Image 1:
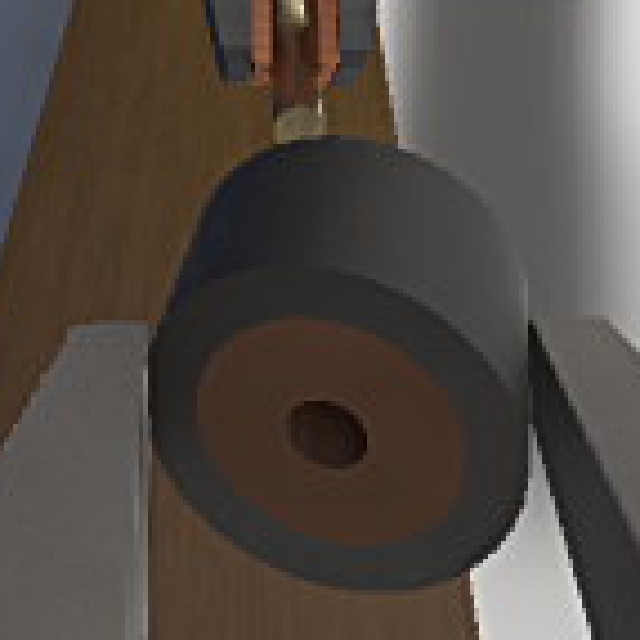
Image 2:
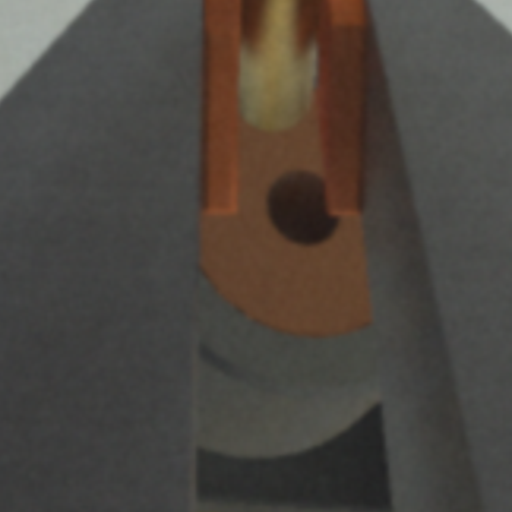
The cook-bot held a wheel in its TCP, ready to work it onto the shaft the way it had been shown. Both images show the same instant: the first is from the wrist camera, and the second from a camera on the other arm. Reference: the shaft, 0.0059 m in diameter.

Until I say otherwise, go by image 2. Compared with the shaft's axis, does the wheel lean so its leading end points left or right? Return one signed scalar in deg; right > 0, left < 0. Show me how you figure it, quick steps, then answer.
Leading end at (303, 207)
10 mm back along its center line: (270, 246)
If it were straight, that would be at (299, 247)
The difference has a component of 28.6 px left
At about 11.19 px/mm, that's 28.6 / 11.19 = 2.6 mm
Its tail end leans asin(2.6 / 10) = 15° that way, so its leading end points right
Final answer: 15
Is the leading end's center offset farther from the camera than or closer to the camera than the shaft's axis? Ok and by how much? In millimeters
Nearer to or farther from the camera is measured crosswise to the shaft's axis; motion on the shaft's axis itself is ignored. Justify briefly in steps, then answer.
Image 2: leading end at (303, 207), shaft at (273, 94)
Image 1: leading end at (356, 278), shaft at (300, 129)
Let g be the gap along the axis, d the offset away from image 2's camera, and s the offset to the right in image 2
s ≈ 3.3 mm
In image 2 it looks 9.3 mm out along the axis: 0.39 g - 0.92 d + 0.02 s = 9.3
In image 1 it looks 14.2 mm out along the axis: 0.56 g + 0.82 d + 0.07 s = 14.2
Solving: g = 24.5 mm, d = 0.3 mm
Final answer: 0.3 mm farther
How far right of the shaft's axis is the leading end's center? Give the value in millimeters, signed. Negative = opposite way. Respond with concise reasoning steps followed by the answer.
Leading end at (303, 207), shaft at (273, 94)
Gap along the axis ≈ 24.4 mm
Pushed straight on, it lands at (315, 94)
Its miss has a component of 42.5 px right
Scale that way ≈ 13.01 px/mm
Offset = 42.5 / 13.01 = 3.3 mm
Final answer: 3.3
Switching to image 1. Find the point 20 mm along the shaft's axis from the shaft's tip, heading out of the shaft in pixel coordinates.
(317, 246)
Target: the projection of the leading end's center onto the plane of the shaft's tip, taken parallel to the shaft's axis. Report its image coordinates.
(328, 130)
